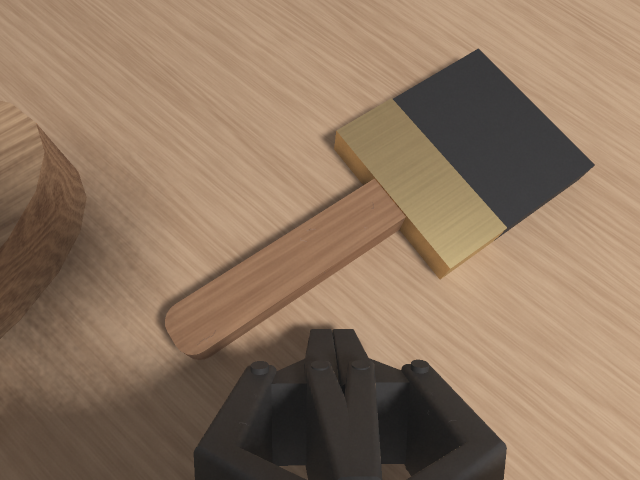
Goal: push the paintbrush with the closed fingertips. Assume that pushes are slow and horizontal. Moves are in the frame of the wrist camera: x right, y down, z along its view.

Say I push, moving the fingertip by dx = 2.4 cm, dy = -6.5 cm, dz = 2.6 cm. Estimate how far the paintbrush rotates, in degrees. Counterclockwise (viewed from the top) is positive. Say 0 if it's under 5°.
-17

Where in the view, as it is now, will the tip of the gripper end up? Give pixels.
[394, 171]

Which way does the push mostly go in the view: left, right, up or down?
up

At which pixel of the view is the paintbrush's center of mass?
[409, 189]

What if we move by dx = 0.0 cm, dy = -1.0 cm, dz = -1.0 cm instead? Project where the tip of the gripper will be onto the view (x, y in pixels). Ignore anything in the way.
[332, 336]

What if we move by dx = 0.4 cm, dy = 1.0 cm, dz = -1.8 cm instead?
[348, 413]

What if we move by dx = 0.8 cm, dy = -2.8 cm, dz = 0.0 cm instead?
[356, 273]
